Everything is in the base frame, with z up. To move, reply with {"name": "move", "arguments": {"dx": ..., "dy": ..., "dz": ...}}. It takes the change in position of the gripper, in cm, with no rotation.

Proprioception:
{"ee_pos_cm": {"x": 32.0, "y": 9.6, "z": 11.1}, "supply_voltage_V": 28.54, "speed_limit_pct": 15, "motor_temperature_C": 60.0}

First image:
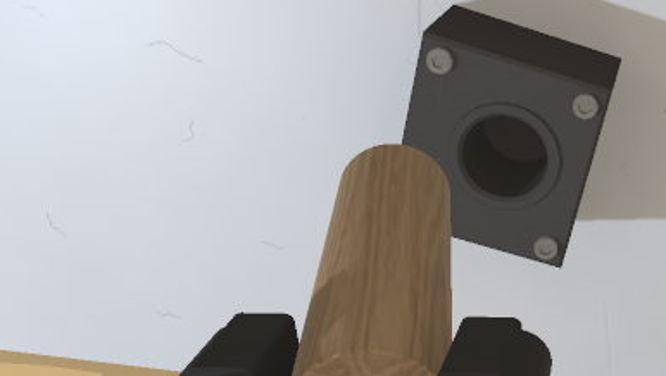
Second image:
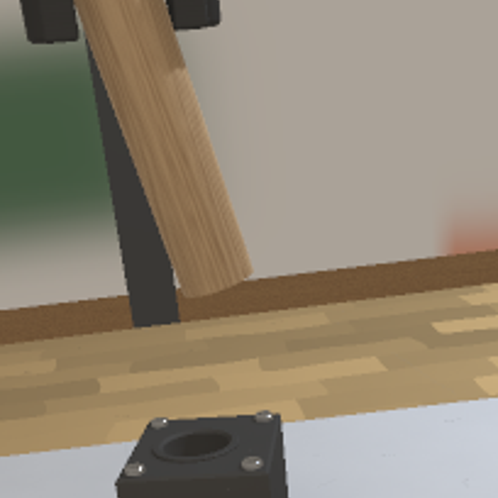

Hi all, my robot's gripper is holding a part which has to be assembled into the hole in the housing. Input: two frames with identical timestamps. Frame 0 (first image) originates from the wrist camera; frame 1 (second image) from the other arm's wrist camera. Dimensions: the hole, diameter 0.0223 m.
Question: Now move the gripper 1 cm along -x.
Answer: {"name": "move", "arguments": {"dx": -1.0, "dy": 0.0, "dz": 0.0}}
